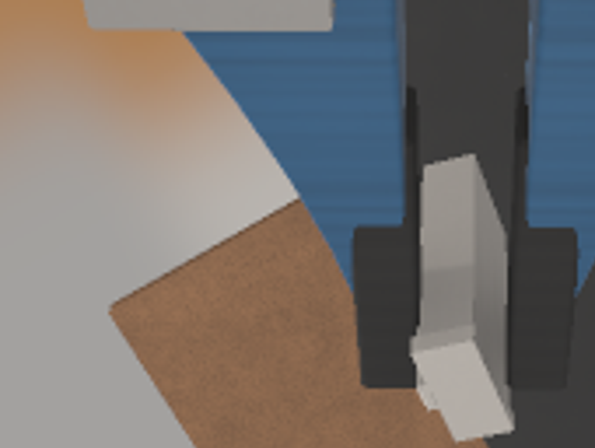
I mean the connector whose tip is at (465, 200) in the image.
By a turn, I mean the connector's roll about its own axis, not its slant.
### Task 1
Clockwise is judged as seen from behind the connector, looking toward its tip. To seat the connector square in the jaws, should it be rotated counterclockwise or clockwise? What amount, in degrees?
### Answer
clockwise, 18°
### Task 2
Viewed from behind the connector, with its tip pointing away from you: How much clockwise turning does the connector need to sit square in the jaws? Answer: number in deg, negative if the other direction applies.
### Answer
+18
